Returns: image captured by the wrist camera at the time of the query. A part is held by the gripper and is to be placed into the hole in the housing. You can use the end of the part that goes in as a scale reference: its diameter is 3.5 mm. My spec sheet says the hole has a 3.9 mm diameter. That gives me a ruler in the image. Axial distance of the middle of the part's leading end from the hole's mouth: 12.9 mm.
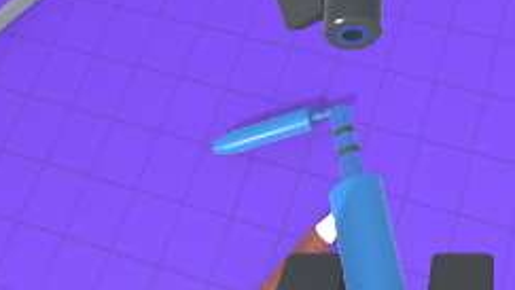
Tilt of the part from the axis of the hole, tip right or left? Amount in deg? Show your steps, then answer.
Tip at (339, 108)
20 mm back along its center line: (363, 226)
If it were straight, that would be at (333, 233)
The difference has a component of 29.6 px right
At about 6.61 px/mm, that's 29.6 / 6.61 = 4.5 mm
Its rear end leans asin(4.5 / 20) = 13° that way, so its tip points left
Answer: left, 13°

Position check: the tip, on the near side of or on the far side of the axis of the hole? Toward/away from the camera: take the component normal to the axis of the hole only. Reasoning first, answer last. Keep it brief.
Tip at (339, 108), hole at (352, 35)
Gap along the axis ≈ 12.9 mm
Pushed straight in, it lands at (342, 42)
Its miss has a component of 6.5 px to the far side
Scale that way ≈ 3.0 px/mm
Offset = 6.5 / 3.0 = 2.2 mm
Answer: far side

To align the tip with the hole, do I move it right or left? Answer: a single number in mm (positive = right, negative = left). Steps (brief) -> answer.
Tip at (339, 108), hole at (352, 35)
Gap along the axis ≈ 12.9 mm
Pushed straight in, it lands at (342, 42)
Its miss has a component of 10.1 px left
Scale that way ≈ 5.49 px/mm
Offset = 10.1 / 5.49 = 1.8 mm
Answer: 1.8
